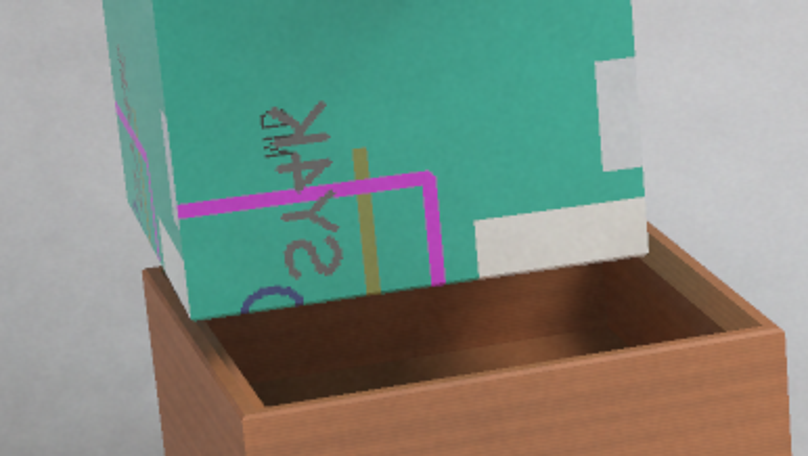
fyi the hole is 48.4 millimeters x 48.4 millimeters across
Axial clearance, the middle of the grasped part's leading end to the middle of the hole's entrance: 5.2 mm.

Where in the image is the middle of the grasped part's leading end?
(377, 229)
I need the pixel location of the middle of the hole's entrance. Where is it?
(447, 296)
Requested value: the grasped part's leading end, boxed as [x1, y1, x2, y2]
[127, 148, 648, 322]
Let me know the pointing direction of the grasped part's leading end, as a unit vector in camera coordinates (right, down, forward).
[0.07, 0.93, 0.37]
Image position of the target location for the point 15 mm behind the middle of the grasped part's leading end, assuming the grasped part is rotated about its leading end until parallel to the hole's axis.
(363, 93)
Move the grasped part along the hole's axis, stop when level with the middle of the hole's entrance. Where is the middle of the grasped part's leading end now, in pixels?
(381, 275)
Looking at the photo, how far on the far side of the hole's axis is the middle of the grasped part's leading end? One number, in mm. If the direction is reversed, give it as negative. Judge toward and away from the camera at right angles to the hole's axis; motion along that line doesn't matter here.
9.8
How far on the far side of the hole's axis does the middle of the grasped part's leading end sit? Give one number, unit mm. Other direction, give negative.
9.8
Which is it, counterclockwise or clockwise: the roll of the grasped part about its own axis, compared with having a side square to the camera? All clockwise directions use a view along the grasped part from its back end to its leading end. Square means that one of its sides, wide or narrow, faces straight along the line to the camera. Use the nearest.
counterclockwise
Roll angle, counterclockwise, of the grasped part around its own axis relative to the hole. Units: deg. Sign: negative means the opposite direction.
-2
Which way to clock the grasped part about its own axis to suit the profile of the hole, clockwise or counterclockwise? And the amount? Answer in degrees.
counterclockwise, 2 degrees
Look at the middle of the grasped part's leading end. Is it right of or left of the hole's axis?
left
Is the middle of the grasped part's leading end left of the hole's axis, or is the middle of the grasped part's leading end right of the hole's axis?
left
